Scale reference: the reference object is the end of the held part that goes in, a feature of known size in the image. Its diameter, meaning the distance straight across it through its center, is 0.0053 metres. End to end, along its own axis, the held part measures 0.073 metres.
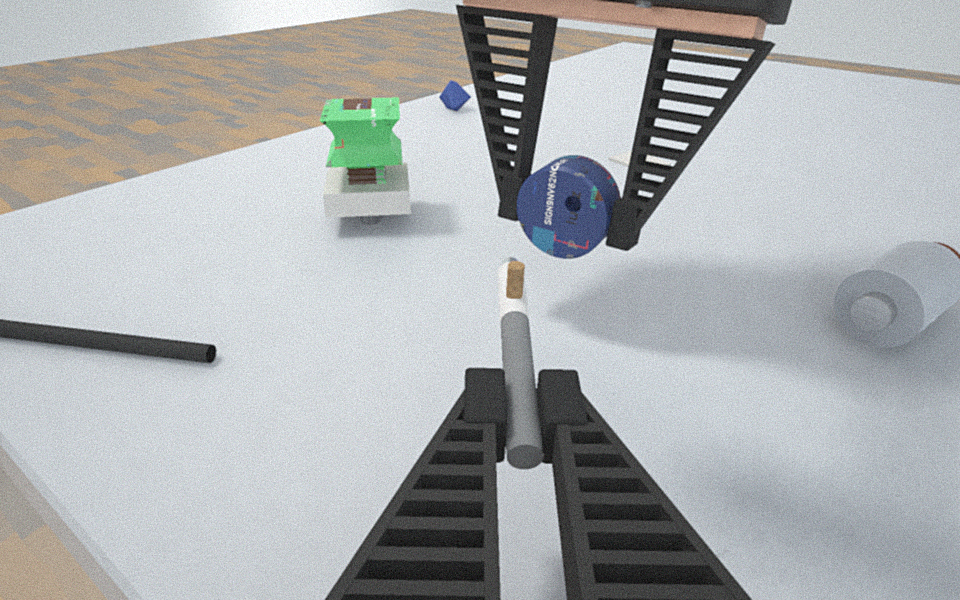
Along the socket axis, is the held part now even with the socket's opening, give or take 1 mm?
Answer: No

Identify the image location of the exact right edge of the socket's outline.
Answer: (580, 206)

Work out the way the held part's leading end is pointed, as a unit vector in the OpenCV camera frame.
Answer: [0.00, -0.57, 0.82]

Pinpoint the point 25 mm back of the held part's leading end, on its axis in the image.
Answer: (514, 314)

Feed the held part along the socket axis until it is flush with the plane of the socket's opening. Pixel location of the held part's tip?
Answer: (571, 212)

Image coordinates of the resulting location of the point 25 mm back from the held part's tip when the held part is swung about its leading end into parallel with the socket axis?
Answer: (466, 300)

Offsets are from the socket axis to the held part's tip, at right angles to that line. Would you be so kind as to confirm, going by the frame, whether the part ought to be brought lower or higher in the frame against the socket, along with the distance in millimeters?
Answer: Higher, 3.1 mm

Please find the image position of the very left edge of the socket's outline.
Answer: (564, 202)

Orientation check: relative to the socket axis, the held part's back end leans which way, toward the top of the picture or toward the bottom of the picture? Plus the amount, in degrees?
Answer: Down, 5°

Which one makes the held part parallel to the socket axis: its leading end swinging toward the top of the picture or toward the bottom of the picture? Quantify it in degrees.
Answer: Down, 5°

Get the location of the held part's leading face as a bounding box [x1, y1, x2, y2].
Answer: [502, 256, 518, 270]

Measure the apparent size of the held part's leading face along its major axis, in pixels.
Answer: 16 px

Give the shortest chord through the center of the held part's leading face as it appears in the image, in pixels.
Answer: 13 px

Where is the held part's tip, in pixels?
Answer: (510, 263)

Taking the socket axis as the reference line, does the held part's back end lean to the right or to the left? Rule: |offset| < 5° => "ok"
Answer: Right

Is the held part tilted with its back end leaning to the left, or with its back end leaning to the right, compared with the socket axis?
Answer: Right

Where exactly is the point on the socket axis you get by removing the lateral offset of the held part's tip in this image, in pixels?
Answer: (511, 254)

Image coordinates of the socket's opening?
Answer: (572, 204)
